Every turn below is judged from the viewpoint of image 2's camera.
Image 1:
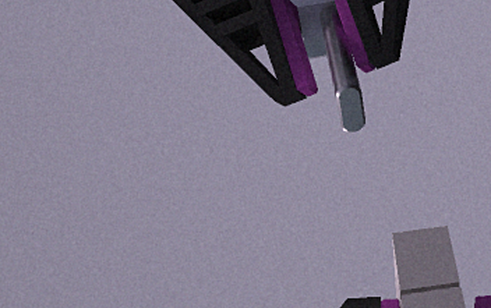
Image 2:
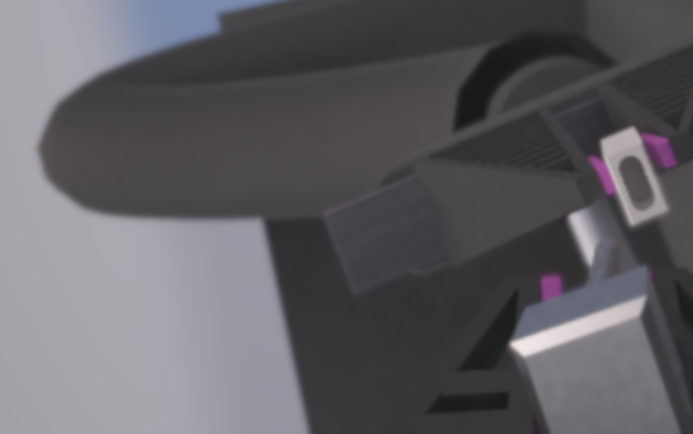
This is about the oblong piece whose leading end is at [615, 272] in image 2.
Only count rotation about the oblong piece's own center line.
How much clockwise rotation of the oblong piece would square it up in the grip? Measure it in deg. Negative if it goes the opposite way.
17

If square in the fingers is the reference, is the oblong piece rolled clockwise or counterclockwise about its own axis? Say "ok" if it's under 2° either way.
Counterclockwise

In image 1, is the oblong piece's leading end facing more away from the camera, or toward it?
Toward
